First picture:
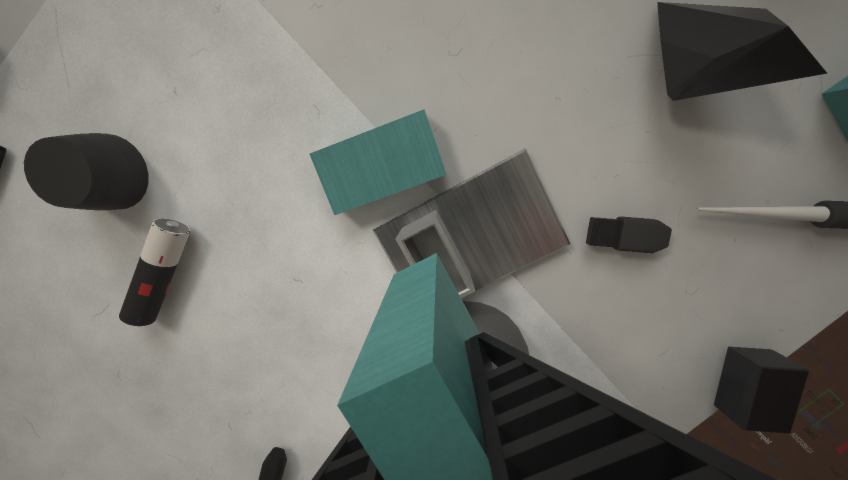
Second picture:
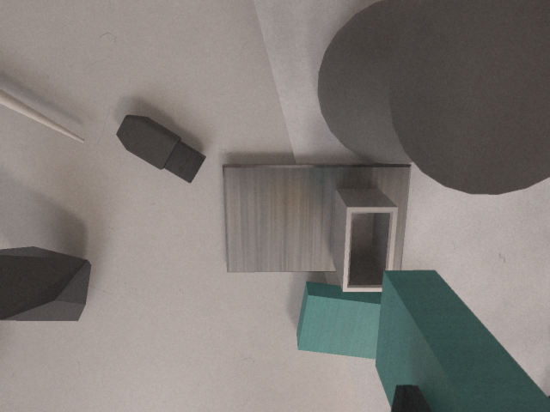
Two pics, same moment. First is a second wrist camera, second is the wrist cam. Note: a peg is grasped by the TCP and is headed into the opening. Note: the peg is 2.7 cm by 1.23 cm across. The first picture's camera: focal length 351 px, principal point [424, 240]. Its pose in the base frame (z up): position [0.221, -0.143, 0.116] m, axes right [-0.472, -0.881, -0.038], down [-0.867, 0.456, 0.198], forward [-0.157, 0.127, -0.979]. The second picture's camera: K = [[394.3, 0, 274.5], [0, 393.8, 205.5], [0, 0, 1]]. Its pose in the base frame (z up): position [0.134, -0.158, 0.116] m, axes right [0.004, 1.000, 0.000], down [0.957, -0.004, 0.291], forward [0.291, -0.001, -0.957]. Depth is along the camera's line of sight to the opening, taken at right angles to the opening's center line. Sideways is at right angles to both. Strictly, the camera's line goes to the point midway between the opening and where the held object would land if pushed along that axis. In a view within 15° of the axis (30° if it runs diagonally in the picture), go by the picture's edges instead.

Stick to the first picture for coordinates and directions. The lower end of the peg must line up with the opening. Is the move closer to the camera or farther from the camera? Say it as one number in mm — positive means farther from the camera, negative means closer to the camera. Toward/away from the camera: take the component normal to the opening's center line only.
+0.5
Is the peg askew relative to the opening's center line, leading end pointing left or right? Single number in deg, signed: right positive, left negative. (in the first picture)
0
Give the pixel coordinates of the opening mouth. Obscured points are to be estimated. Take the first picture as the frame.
[435, 265]
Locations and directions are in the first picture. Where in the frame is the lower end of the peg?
[439, 308]
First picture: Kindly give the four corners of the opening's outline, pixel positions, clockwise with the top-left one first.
[403, 241], [433, 225], [467, 288], [437, 303]
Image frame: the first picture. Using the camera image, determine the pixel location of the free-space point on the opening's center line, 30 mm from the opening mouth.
[435, 293]
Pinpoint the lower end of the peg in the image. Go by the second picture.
[404, 319]
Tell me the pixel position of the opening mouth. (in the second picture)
[369, 250]
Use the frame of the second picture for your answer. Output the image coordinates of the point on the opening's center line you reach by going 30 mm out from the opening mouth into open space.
[394, 294]
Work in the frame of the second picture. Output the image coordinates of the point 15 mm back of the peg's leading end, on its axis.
[426, 360]
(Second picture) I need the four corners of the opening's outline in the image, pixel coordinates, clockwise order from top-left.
[353, 213], [390, 213], [384, 286], [349, 286]
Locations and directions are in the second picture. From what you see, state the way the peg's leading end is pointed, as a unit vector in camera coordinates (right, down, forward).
[-0.01, -0.29, 0.96]
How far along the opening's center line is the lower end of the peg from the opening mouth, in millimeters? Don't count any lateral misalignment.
42.9 mm
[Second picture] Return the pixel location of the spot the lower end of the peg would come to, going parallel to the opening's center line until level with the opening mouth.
[365, 250]
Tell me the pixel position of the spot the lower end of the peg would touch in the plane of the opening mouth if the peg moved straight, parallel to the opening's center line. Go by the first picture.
[439, 264]
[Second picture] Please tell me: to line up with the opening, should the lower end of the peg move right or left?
right
